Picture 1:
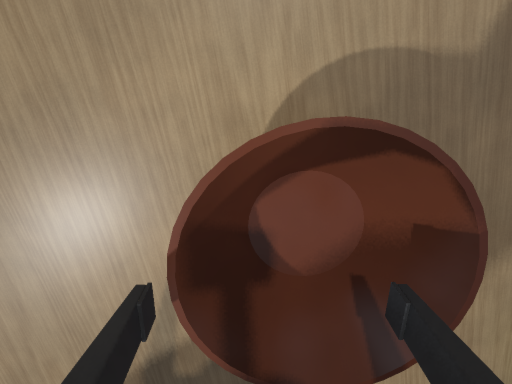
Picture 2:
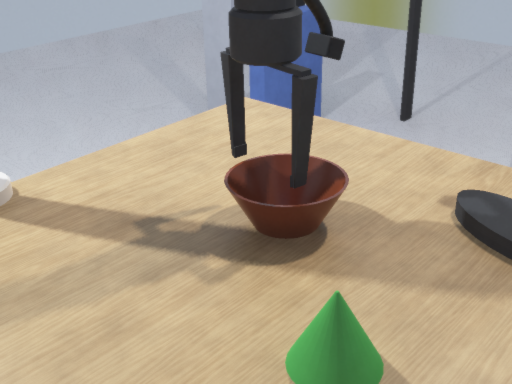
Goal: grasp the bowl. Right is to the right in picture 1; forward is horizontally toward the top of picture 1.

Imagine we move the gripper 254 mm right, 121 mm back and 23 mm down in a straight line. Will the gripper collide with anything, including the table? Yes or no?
Yes
